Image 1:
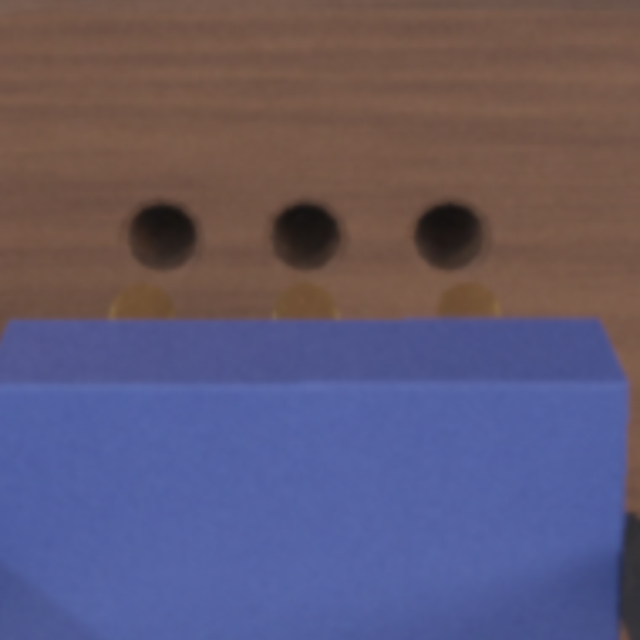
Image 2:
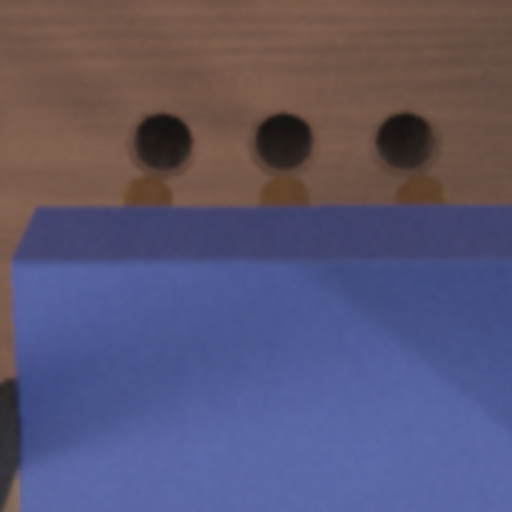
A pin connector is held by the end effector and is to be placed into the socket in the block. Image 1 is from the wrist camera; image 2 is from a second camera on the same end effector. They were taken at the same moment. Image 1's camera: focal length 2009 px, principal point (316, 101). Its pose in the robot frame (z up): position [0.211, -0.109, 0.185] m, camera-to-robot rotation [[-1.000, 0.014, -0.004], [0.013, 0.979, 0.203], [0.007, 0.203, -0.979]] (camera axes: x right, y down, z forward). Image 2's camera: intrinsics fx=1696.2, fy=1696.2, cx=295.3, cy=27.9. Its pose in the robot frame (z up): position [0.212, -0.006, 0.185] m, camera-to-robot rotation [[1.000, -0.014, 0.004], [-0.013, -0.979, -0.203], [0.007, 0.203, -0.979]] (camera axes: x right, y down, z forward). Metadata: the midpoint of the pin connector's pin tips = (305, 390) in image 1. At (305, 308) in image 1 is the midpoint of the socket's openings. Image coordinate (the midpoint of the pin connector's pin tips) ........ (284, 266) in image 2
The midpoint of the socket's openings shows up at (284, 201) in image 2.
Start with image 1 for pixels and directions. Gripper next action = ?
It's lined up and straight, so slide it straight in.
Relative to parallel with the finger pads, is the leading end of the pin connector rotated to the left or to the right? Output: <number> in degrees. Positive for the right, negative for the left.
0
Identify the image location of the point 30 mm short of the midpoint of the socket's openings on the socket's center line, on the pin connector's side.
(306, 440)
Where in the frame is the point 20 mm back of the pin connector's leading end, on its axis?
(305, 496)
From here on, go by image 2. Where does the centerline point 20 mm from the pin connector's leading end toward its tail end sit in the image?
(285, 355)
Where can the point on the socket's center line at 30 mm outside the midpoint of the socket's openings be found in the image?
(284, 312)
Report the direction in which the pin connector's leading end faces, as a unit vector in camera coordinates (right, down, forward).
[-0.01, -0.20, 0.98]
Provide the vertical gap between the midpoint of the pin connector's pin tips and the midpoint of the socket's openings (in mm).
19.5
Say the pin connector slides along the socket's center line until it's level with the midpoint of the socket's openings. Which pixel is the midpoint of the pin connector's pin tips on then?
(284, 199)
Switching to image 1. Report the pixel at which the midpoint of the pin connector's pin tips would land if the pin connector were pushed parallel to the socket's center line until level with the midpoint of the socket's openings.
(305, 310)
